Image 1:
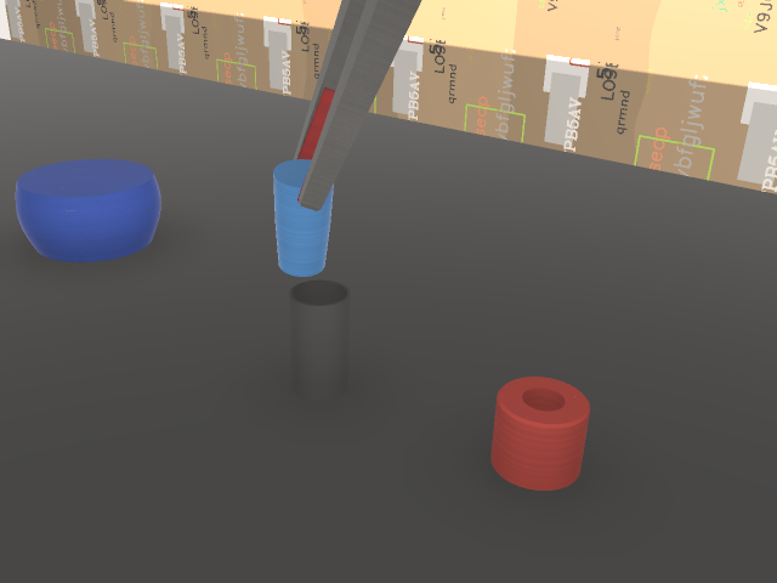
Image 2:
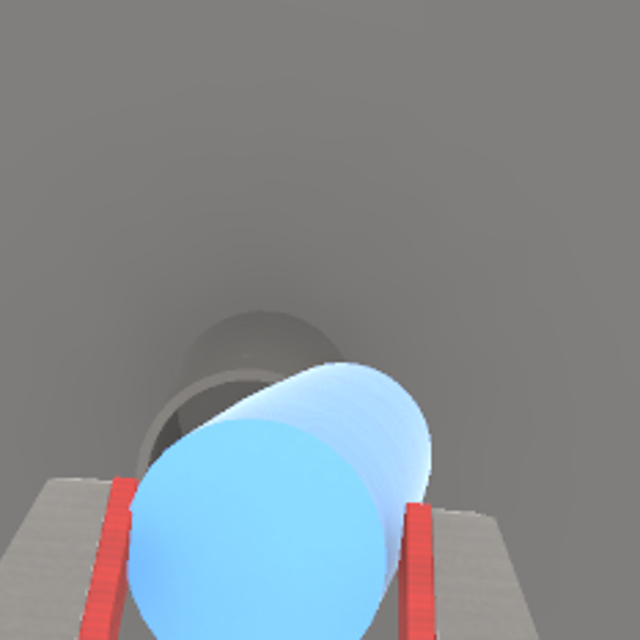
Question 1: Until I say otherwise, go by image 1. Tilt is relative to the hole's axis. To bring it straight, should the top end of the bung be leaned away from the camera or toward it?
Lean it 11 degrees away from the camera.

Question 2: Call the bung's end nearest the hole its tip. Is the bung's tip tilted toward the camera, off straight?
No.

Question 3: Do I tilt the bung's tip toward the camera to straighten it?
Yes.

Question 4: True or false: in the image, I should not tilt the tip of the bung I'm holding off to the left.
True

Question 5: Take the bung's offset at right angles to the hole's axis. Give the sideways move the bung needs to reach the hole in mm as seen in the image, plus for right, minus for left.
+7.4 mm

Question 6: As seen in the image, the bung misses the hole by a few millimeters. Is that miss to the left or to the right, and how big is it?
To the left, 7.4 mm

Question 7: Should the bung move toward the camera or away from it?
toward
